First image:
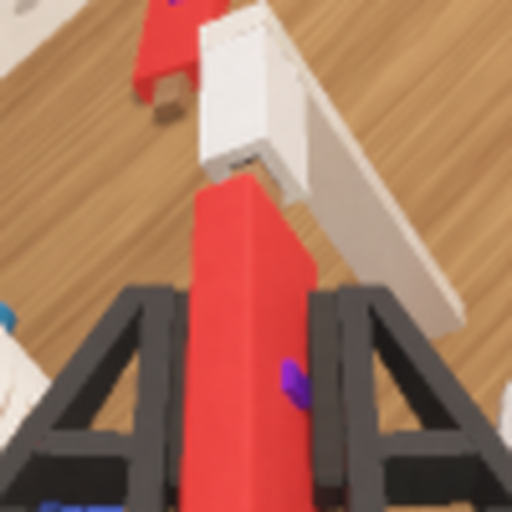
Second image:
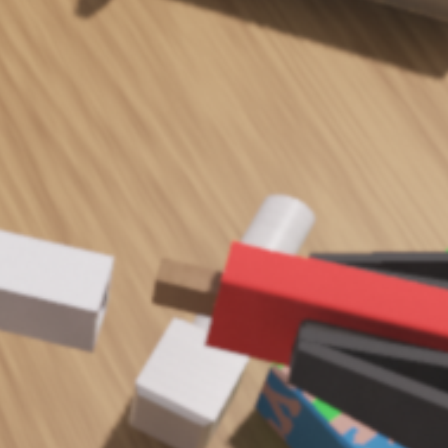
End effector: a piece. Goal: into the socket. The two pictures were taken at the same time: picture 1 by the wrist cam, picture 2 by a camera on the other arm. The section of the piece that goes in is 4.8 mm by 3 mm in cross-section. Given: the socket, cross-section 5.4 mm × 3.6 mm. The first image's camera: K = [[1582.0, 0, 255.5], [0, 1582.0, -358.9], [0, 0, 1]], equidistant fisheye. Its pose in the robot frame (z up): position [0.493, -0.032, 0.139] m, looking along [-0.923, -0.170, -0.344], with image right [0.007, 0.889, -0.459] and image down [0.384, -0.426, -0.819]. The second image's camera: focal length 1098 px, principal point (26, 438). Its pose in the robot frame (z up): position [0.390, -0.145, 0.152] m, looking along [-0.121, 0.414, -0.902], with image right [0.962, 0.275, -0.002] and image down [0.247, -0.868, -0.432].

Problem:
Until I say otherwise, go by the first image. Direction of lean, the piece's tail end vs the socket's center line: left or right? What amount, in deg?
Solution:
0.4° left
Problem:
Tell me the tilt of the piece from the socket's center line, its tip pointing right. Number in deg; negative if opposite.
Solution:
0.4
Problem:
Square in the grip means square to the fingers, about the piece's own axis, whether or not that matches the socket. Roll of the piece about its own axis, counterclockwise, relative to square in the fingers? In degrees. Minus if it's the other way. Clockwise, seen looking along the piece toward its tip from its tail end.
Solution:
27.3
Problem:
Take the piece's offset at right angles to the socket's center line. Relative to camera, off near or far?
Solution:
Near
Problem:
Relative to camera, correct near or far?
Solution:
Far
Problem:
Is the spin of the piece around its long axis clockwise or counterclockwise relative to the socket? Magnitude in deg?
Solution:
0.0°
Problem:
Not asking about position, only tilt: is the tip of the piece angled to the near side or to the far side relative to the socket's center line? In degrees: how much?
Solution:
0.2° to the near side
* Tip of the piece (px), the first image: (257, 181)
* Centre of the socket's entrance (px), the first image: (254, 180)
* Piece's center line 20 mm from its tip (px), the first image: (257, 342)
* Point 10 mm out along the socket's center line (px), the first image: (254, 252)
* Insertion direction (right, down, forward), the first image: [-0.01, -0.38, 0.92]
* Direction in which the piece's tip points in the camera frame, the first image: [0.00, -0.39, 0.92]
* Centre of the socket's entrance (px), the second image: (102, 306)
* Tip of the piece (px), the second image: (156, 280)
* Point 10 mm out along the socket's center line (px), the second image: (190, 327)
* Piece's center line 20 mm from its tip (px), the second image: (339, 324)
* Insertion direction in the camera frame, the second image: [-0.96, -0.25, 0.12]
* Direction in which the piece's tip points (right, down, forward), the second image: [-0.96, -0.25, 0.12]
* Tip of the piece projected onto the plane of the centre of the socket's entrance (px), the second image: (110, 269)
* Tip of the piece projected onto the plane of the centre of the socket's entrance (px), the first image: (256, 144)
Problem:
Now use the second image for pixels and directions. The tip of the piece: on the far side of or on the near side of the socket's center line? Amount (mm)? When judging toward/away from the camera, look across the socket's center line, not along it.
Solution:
2.0 mm to the near side
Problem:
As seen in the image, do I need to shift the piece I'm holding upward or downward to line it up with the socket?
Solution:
downward
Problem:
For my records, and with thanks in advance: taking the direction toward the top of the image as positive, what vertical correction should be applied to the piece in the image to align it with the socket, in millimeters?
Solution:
-4.1 mm
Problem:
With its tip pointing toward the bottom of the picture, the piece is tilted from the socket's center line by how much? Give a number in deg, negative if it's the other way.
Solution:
-0.4
